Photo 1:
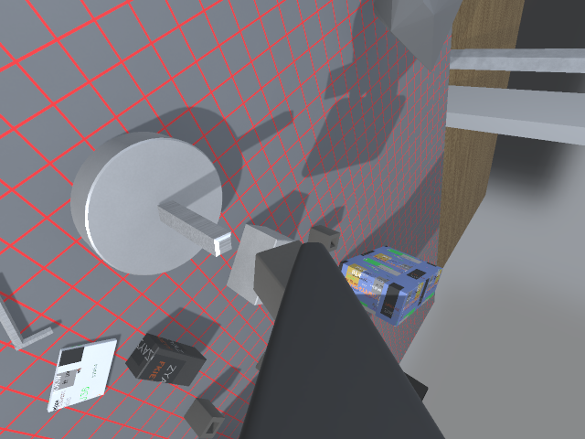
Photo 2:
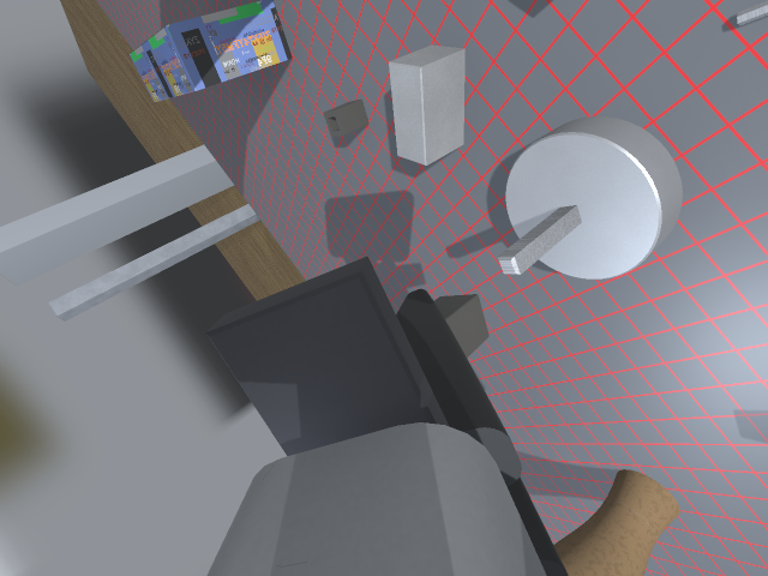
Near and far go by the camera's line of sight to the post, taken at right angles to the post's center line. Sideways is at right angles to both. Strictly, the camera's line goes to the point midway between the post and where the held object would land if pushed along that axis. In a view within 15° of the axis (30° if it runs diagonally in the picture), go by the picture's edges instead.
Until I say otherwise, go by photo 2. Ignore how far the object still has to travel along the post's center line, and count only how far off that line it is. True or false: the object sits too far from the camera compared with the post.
True
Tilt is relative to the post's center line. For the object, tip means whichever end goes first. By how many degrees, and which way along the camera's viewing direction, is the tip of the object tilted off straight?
17.0° away from the camera
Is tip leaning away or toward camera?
away
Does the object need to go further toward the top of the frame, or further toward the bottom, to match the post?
Further toward the top
